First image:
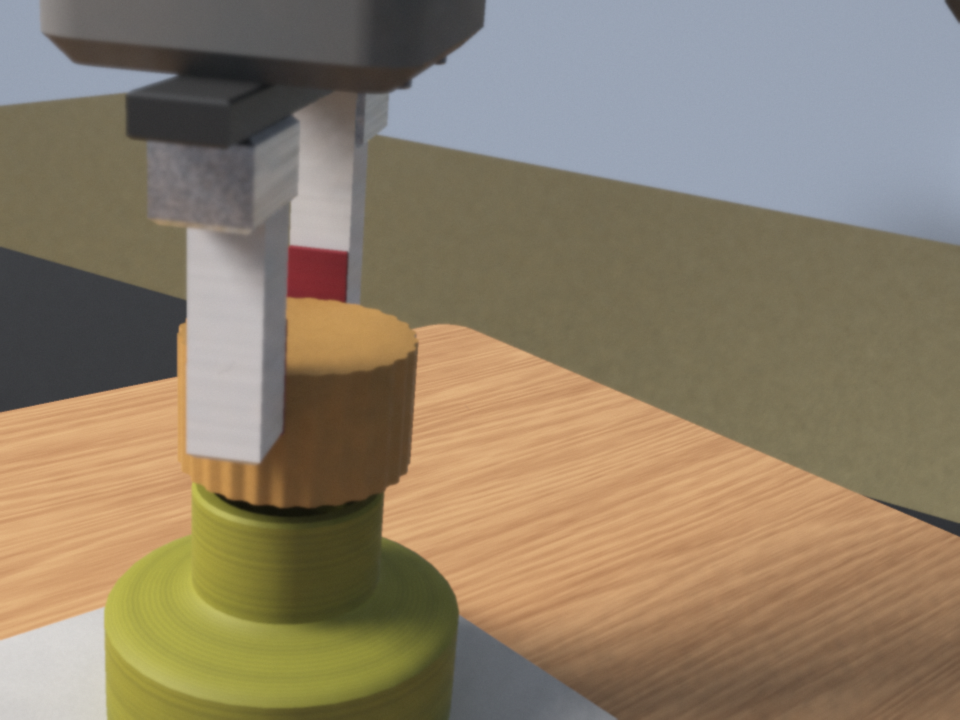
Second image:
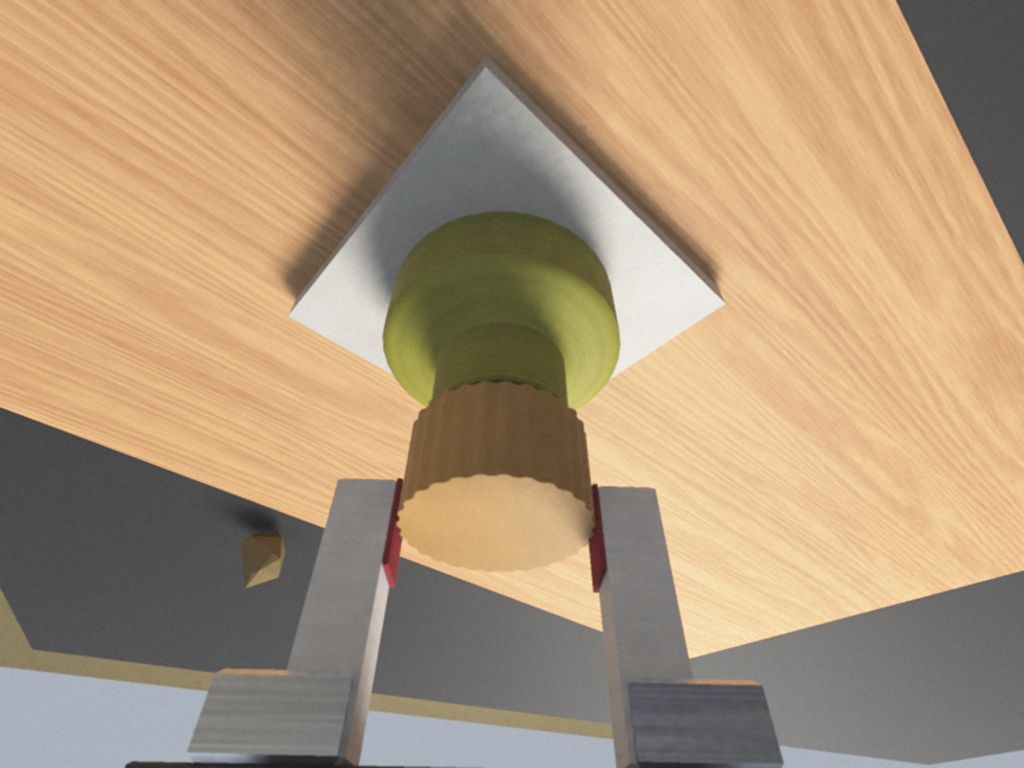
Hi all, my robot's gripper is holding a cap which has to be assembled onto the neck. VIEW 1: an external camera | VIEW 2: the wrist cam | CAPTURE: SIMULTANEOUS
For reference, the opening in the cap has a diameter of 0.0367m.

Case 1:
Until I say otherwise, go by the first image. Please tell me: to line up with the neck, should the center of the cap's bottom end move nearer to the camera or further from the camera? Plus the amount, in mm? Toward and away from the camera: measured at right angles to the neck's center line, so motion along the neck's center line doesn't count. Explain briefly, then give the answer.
The first image: leading end at (295, 455), neck at (289, 481)
The second image: leading end at (499, 440), neck at (499, 426)
Let g be the gap along the axis, d the offset away from the first image's camera, and s the offset to the right in the first image
s ≈ 1.0 mm
In the first image it looks 4.6 mm out along the axis: 0.9 g + 0.43 d = 4.6
In the second image it looks 0.1 mm across the axis (right is positive): -0.97 d - 0.25 s = 0.1
Solving: g = 5.3 mm, d = -0.4 mm
So: 0.4 mm further

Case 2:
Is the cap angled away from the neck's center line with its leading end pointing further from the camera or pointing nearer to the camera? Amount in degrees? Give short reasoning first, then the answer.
If it were straight, the cap would be seen about 65° from end-on
It's seen about 65° from end-on
Its back end leans 65 - 65 = 0°
So: 0°

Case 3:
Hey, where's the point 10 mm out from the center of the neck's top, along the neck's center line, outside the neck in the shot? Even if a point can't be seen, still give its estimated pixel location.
(291, 430)

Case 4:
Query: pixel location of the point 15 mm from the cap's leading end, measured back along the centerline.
(298, 378)

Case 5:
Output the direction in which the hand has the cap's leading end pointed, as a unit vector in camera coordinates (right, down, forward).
[-0.08, 0.94, 0.34]

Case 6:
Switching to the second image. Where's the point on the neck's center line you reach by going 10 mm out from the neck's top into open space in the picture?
(498, 459)

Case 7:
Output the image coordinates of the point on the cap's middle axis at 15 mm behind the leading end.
(497, 494)

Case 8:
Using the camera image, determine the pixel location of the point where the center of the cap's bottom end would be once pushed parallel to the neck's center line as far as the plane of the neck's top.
(499, 423)

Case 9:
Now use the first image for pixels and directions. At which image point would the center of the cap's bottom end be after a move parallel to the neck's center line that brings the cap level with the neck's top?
(294, 482)
